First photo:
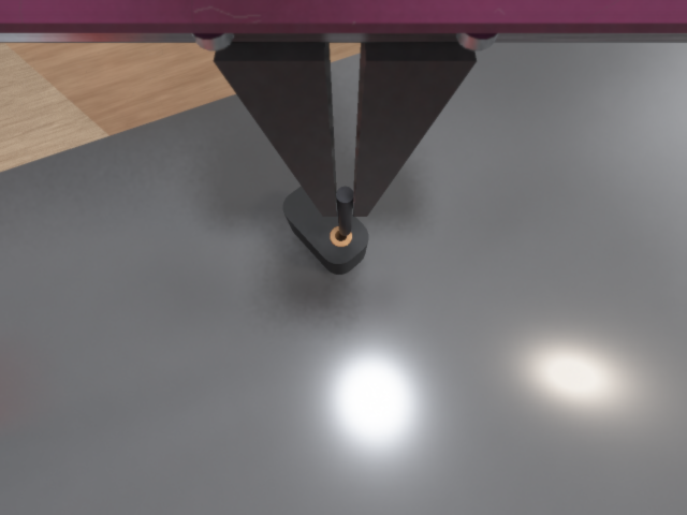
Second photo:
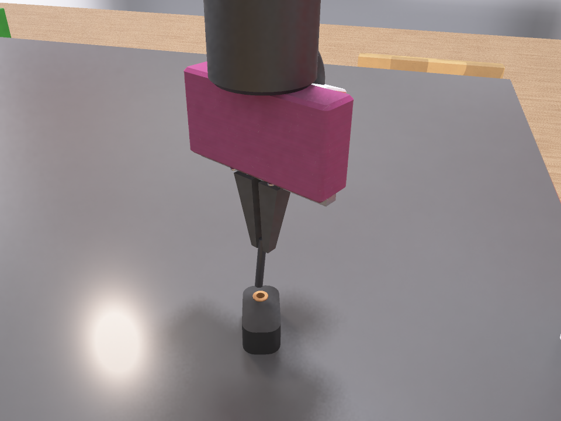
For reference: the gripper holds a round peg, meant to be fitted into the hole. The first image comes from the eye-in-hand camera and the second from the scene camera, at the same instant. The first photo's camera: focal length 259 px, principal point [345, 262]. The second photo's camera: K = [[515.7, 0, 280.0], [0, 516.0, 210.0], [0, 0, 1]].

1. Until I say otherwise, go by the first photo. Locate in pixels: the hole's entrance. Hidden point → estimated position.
[340, 235]
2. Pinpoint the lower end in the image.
[345, 230]
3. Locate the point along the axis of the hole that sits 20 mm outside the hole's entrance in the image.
[340, 218]
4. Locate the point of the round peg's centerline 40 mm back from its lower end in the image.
[345, 196]
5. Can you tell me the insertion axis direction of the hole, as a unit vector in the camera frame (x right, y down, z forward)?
[0.00, 0.30, 0.95]
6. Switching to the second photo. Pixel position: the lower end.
[258, 285]
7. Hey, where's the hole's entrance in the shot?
[260, 295]
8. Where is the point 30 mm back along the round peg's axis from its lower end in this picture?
[261, 251]
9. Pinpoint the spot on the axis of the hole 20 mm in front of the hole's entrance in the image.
[260, 275]
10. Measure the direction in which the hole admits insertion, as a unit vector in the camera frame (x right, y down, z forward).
[-0.01, 0.86, 0.51]
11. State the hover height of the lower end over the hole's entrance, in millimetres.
8.4 mm
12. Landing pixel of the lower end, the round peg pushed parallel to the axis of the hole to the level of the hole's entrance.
[258, 293]
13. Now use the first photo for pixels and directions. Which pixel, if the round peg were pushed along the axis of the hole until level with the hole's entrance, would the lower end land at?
[345, 236]
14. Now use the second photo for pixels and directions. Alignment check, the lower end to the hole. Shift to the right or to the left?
right
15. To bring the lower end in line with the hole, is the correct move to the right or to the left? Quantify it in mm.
right, 1.3 mm
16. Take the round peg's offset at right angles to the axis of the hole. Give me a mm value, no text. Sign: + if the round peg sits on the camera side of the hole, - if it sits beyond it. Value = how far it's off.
-1.9
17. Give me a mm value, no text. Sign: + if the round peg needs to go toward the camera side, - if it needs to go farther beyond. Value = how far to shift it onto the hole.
1.9
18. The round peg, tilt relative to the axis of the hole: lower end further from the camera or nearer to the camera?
nearer
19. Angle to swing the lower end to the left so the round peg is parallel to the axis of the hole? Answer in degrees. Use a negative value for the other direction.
-5
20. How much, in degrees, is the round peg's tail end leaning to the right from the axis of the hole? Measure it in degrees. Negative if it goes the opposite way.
5
